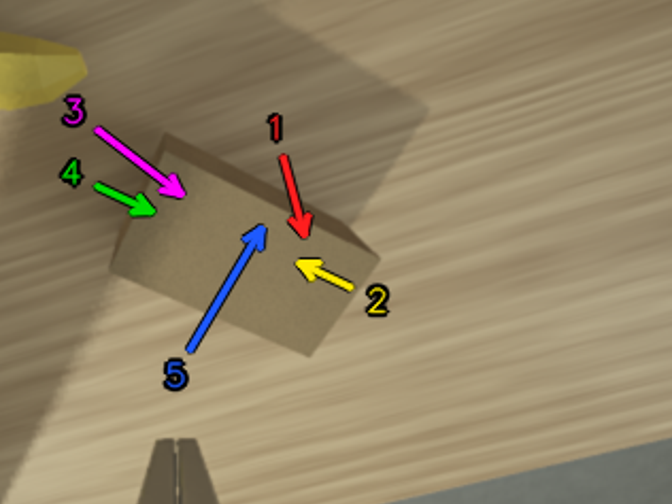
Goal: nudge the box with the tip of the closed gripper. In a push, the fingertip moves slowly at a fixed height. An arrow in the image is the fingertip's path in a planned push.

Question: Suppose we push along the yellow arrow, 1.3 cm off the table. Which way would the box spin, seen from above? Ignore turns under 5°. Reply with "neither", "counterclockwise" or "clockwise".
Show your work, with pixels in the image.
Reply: The push goes from [350, 287] to [300, 263].
In the image, it goes mostly left.
The center of mass is at [236, 243]. Projected to the push's height, it's at [233, 233].
The push's line passes through the center of mass.
Pushing left, through the center of mass, slides it with almost no turn.
Answer: neither
